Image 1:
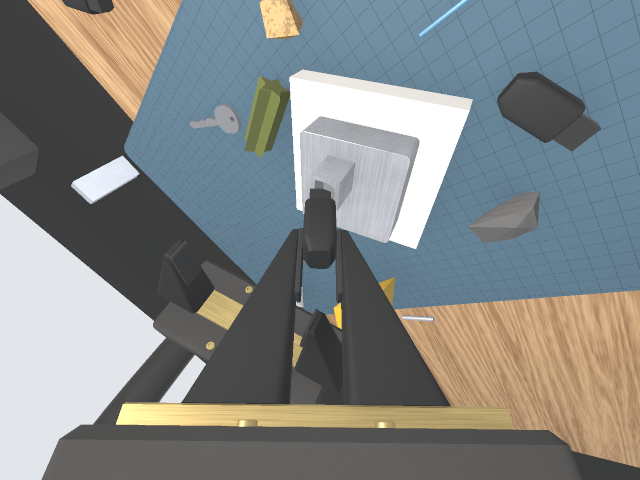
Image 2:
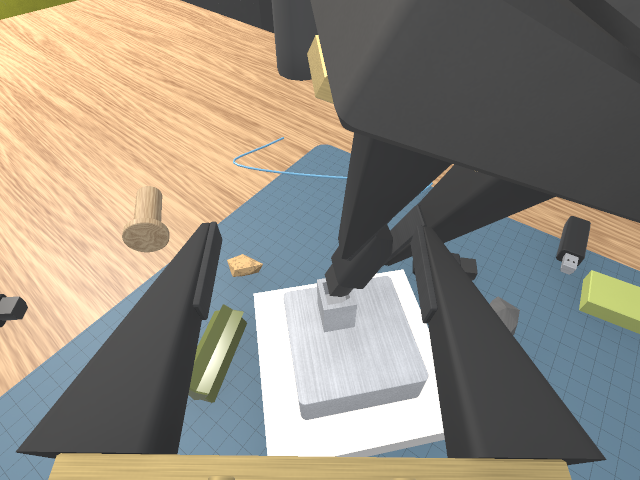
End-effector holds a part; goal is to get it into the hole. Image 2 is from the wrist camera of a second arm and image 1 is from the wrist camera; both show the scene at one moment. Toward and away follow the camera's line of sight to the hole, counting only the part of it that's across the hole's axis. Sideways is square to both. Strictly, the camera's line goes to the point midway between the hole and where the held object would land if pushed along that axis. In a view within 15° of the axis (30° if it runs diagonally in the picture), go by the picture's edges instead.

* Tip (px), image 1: (320, 198)
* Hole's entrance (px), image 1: (324, 193)
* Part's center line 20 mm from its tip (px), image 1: (319, 225)
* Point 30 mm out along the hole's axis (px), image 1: (296, 228)
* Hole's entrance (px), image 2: (336, 291)
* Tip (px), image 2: (336, 286)
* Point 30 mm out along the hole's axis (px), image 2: (338, 251)
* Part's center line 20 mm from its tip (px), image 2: (356, 260)
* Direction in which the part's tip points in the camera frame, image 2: [-0.41, 0.66, 0.63]
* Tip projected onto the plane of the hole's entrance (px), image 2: (336, 291)
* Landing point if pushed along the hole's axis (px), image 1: (324, 193)

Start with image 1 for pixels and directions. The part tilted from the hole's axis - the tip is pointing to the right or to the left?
Left

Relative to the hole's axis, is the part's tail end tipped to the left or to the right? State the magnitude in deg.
22° right

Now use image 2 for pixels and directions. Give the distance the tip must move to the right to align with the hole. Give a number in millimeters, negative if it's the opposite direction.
0.0
